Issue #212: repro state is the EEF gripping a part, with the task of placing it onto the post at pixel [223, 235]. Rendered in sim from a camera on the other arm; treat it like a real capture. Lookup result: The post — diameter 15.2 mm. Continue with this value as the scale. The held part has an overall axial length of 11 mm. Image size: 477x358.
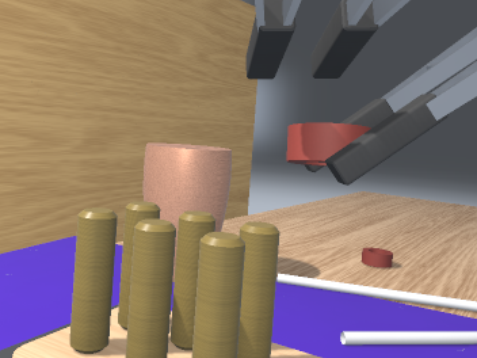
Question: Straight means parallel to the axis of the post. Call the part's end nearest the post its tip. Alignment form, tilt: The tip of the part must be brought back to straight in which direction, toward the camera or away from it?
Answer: The tip must be brought back 7° away from the camera.
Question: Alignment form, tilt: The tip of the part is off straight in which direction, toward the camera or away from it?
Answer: The tip is off straight by 7° toward the camera.
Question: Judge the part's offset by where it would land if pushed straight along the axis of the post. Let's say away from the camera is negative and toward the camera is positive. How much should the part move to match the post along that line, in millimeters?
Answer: -5.3 mm
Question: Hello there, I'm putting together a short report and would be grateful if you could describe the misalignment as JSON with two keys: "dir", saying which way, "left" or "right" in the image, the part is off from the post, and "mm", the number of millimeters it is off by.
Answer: {"dir": "right", "mm": 32.1}
